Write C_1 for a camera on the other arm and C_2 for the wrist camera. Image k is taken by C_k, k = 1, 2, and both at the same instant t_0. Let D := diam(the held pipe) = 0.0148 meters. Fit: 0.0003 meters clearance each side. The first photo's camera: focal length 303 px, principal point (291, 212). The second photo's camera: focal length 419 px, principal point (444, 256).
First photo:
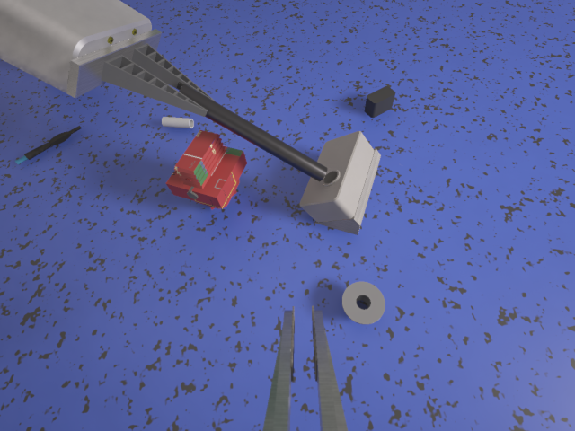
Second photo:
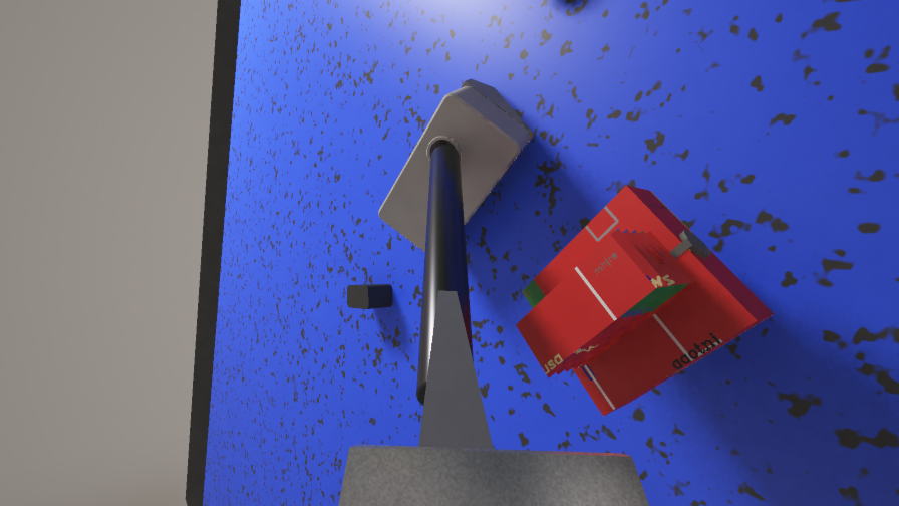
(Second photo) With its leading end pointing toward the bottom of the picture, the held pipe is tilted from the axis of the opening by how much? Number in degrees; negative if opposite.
-8
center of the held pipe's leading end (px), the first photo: (322, 174)
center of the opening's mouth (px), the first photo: (330, 177)
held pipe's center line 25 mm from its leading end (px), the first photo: (299, 161)
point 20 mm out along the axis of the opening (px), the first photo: (318, 163)
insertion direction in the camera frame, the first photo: [0.62, 0.57, 0.54]
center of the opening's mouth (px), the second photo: (443, 154)
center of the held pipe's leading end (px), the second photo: (445, 158)
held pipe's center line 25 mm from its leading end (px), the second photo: (445, 181)
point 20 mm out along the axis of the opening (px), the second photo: (429, 165)
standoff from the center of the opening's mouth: 7 mm
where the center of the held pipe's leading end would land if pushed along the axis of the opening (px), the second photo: (449, 155)
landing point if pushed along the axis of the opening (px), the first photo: (327, 179)
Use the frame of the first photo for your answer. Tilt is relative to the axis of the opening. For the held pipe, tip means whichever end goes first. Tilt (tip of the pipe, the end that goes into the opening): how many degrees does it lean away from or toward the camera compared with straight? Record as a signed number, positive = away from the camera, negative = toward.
-13°
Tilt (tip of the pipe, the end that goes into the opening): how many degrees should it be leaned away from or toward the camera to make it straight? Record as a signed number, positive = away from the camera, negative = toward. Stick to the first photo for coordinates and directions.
13°
